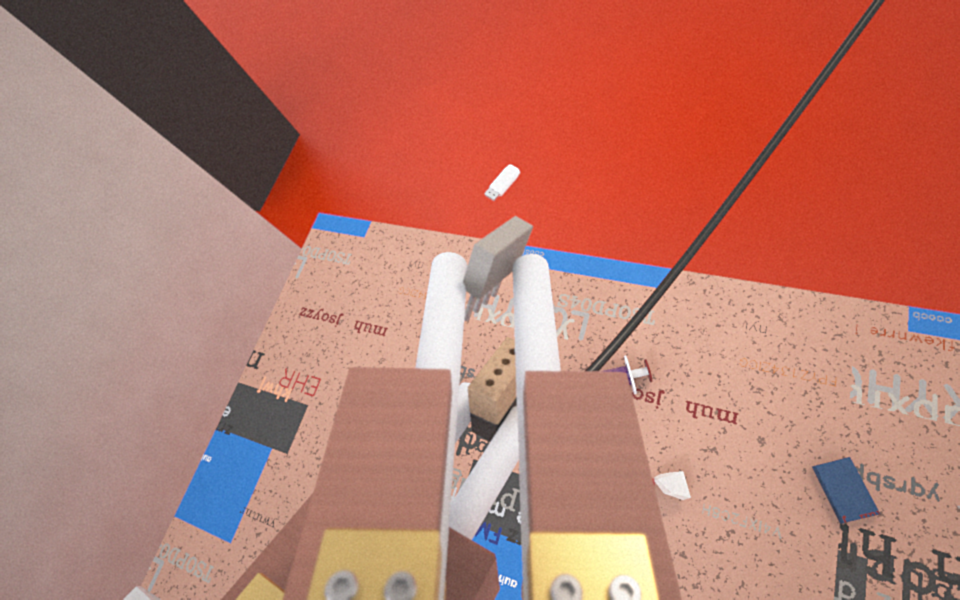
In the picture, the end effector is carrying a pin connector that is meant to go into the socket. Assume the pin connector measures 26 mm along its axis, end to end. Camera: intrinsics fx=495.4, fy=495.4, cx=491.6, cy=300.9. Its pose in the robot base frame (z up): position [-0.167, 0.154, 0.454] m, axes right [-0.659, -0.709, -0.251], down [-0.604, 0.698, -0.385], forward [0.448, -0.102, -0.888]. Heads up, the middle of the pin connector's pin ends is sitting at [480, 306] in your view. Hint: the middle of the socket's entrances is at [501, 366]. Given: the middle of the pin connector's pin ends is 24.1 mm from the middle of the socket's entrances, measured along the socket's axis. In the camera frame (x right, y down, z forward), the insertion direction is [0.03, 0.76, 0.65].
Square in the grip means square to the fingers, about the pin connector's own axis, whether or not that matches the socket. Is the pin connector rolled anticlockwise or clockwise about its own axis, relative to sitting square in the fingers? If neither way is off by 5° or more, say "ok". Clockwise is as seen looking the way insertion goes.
Clockwise

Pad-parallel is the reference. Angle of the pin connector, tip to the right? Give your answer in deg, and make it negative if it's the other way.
-14.4

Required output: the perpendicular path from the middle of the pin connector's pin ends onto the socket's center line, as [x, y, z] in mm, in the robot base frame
[-5.1, -3.3, -0.6]

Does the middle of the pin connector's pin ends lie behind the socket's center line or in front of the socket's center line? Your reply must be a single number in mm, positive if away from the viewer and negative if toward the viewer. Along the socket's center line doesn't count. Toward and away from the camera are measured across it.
2

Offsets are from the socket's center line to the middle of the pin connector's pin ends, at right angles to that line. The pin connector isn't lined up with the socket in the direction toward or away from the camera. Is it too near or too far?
Too far

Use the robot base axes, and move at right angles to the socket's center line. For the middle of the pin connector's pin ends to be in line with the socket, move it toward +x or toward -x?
-x

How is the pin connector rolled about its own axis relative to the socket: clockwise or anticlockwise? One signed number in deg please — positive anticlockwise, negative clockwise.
-1.4

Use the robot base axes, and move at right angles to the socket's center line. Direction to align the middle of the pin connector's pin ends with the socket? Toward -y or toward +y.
-y

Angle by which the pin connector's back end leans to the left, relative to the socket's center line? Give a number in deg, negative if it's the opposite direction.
-17.4

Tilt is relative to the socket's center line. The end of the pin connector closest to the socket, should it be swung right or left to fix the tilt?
It should be swung right.

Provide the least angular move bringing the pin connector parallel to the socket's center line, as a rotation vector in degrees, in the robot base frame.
[-12, 10, 8]

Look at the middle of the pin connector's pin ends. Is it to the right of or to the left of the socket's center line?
Left

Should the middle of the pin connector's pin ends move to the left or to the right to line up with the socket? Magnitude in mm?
Right, 6 mm
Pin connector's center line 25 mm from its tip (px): [504, 237]
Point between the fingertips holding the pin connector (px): [490, 266]
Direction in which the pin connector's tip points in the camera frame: [-0.27, 0.73, 0.63]
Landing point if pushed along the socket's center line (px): [483, 362]
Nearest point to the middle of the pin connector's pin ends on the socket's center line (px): [500, 309]
